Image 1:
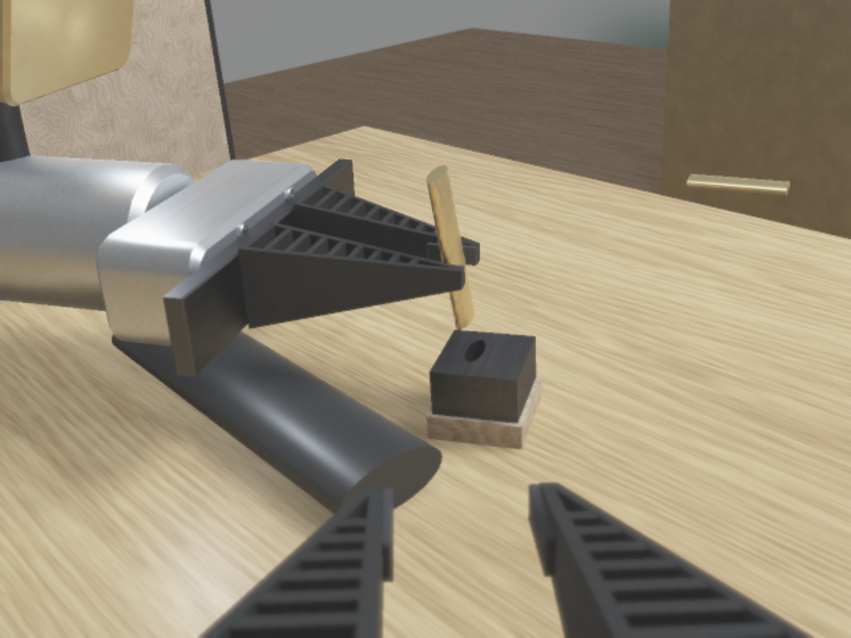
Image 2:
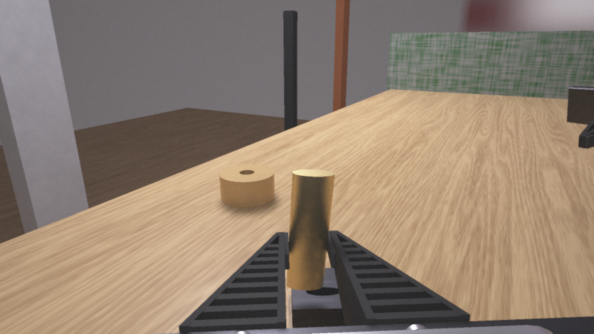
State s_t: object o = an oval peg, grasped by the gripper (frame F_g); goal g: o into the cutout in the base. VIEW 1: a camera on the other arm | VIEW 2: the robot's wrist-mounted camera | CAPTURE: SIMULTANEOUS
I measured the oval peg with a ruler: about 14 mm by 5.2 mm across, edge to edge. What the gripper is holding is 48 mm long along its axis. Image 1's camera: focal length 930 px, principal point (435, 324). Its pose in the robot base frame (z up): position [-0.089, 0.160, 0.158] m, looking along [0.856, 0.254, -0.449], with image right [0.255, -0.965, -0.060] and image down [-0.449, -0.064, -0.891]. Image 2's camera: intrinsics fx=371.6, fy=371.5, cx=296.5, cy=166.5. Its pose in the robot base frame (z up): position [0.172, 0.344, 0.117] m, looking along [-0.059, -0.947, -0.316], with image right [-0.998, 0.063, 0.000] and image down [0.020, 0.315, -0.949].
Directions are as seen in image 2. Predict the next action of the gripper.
Swing the oval peg's rear end 3° left and 6° farther from the camera, pivoting on its tip. Shift the oval peg 7.3 mm right and 5.7 mm farther from the camera. Then guide it straight in.
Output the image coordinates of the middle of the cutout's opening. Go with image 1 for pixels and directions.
(475, 350)
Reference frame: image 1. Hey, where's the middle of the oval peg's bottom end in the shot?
(464, 318)
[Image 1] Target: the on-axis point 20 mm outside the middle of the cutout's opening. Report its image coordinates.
(472, 291)
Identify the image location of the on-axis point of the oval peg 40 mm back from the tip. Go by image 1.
(441, 198)
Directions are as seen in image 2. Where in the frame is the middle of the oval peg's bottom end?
(304, 285)
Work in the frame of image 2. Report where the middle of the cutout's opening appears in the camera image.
(323, 291)
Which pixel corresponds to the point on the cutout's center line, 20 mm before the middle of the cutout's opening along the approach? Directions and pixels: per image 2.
(324, 247)
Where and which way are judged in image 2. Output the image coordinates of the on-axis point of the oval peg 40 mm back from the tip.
(312, 193)
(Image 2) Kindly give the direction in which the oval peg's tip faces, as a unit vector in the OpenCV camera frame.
[-0.05, 0.91, 0.42]
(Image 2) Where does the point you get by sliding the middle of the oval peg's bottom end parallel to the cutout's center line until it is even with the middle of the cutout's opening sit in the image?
(304, 300)
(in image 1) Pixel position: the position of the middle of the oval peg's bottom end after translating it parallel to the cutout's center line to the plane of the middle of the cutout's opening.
(465, 337)
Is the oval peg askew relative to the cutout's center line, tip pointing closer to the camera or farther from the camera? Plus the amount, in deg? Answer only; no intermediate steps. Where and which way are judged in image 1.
farther, 1°
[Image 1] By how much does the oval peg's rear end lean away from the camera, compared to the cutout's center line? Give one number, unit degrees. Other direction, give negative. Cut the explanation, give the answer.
-1
